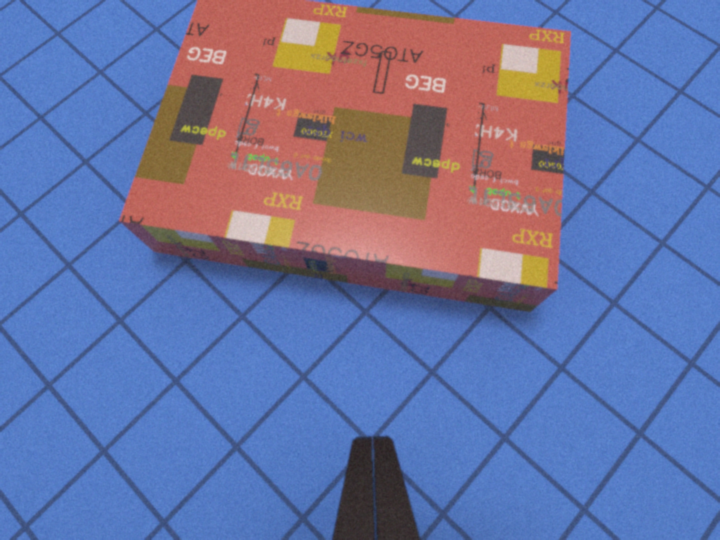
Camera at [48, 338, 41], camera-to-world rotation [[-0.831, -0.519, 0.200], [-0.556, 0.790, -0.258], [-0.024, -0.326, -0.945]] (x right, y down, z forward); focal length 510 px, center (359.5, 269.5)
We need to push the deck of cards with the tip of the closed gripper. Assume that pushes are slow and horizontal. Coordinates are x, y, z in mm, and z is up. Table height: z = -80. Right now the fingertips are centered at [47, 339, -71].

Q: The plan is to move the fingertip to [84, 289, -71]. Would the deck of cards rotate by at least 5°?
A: No

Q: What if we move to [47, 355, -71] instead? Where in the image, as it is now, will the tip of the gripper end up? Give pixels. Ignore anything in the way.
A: [328, 519]

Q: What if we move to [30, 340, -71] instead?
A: [439, 503]
